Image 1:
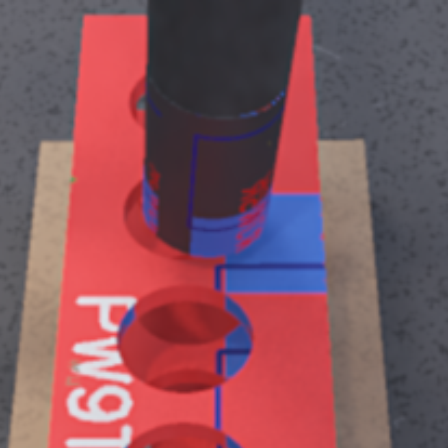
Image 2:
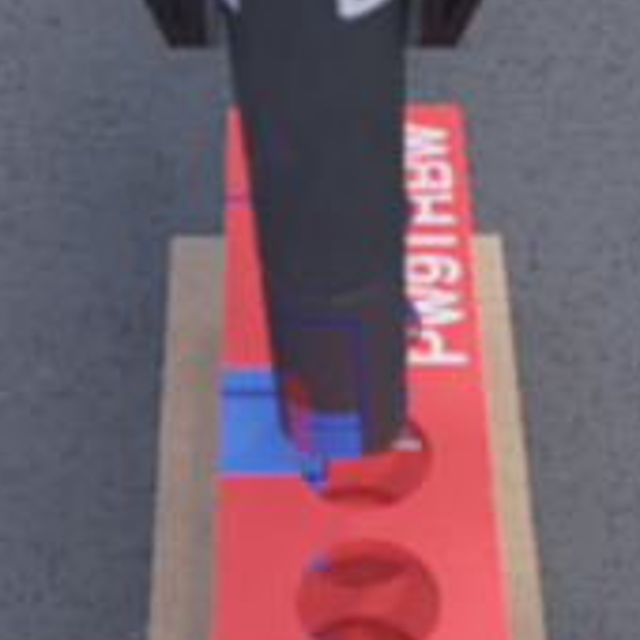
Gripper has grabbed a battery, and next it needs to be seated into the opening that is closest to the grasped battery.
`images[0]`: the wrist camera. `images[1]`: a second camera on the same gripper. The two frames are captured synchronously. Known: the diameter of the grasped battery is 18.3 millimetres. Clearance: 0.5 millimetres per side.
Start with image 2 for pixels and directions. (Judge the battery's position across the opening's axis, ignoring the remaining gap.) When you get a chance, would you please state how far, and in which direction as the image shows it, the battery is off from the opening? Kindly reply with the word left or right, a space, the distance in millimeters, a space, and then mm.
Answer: left 3.1 mm

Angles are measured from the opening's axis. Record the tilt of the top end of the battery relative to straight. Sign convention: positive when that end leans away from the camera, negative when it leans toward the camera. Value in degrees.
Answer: 4.3°

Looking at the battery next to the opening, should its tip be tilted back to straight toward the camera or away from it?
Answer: Its tip should be tilted back away from the camera.

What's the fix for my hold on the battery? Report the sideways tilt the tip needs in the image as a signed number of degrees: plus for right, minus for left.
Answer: -4.9°

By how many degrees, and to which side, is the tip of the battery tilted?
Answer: 4.9° to the right

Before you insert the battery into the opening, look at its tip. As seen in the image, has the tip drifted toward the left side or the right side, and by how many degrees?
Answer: The right side, 4.9 degrees

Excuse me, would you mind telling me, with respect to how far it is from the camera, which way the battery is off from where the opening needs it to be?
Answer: Too far from the camera

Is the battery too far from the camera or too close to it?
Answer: Too far from the camera, by 3.5 mm.

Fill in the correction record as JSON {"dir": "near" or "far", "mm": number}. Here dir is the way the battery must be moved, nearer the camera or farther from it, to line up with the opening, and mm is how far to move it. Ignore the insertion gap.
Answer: {"dir": "near", "mm": 3.5}
